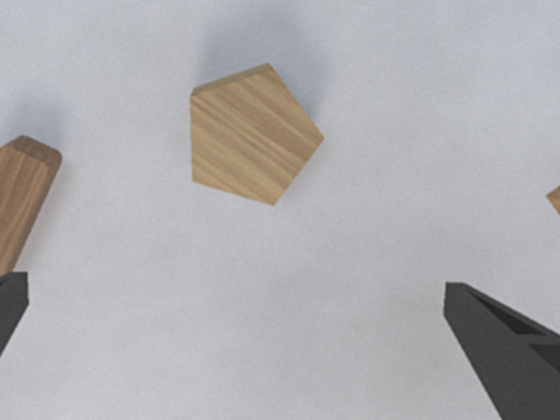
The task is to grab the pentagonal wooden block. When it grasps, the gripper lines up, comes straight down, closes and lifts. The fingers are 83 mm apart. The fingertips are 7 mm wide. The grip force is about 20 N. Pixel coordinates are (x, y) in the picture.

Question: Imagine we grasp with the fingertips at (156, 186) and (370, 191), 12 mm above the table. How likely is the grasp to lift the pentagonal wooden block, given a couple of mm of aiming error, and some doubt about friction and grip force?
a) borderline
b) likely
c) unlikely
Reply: c
